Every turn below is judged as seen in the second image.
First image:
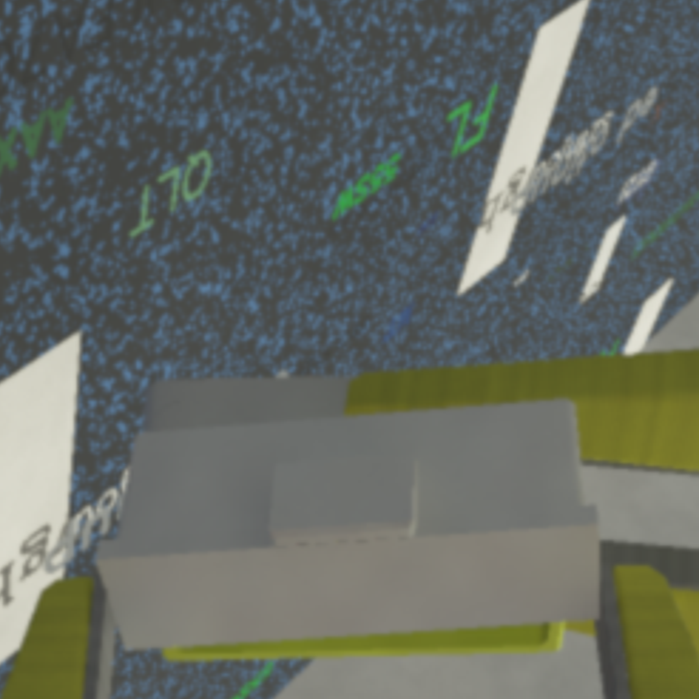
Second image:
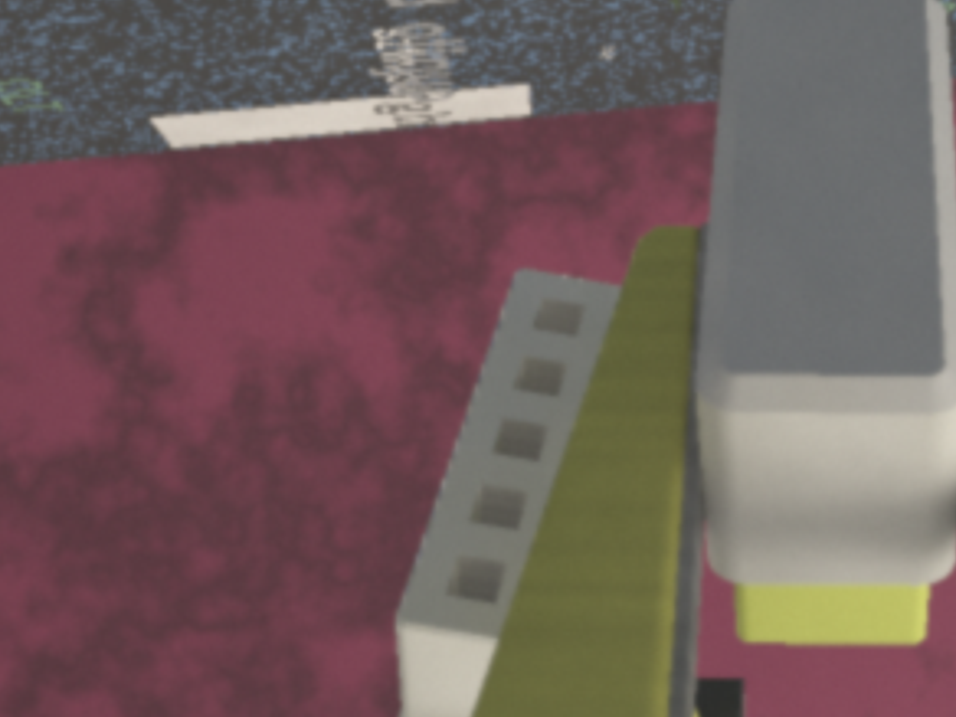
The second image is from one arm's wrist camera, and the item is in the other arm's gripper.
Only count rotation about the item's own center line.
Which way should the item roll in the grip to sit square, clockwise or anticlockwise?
Anticlockwise
